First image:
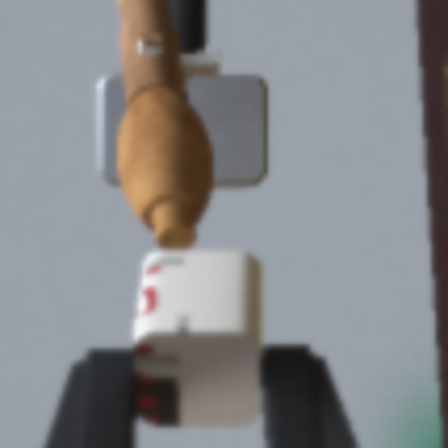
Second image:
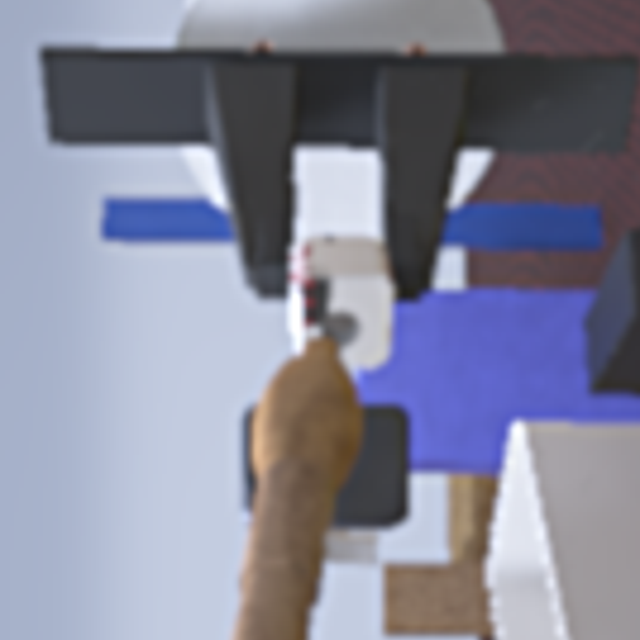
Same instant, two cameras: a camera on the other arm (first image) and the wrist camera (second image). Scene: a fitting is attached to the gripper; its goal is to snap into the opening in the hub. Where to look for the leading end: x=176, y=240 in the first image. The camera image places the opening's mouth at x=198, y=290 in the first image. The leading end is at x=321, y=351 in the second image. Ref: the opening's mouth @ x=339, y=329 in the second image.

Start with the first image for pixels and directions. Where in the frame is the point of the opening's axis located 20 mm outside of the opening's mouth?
x=204, y=204
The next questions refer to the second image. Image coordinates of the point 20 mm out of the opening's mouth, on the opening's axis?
x=348, y=389
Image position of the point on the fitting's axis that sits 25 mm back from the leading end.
x=302, y=459
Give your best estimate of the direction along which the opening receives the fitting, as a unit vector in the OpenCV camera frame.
[-0.04, -0.60, 0.80]
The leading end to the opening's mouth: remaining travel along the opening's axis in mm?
18 mm
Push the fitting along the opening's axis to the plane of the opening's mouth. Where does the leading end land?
x=314, y=299
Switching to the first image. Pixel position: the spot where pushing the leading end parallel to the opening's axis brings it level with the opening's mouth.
x=168, y=320
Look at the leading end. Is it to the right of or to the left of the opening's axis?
Left
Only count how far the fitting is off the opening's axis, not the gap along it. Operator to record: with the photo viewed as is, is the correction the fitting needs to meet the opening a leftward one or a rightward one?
Rightward
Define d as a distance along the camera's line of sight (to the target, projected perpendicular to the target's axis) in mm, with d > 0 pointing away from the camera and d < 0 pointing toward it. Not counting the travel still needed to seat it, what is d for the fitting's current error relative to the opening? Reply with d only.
6
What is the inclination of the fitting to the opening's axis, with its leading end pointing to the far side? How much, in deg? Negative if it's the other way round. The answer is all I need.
+8
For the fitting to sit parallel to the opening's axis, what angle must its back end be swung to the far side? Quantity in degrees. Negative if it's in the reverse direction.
+8
